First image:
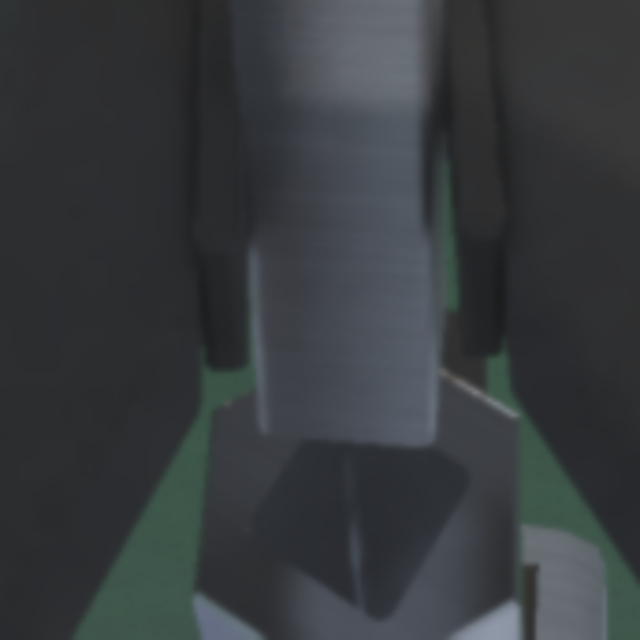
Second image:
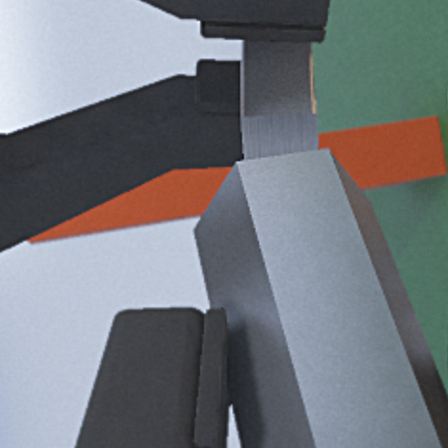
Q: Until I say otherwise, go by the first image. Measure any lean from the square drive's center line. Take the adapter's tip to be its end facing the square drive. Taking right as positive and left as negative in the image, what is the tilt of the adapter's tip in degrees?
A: -2°
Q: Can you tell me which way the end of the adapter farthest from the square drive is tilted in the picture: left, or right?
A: Right
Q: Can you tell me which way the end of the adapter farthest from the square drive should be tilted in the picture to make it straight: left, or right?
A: Left
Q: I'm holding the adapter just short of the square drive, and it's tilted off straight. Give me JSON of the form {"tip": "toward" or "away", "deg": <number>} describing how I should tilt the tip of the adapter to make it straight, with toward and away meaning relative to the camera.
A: {"tip": "away", "deg": 10}
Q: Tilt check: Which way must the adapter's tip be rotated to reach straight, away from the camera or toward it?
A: The tip must be rotated 10° away from the camera.
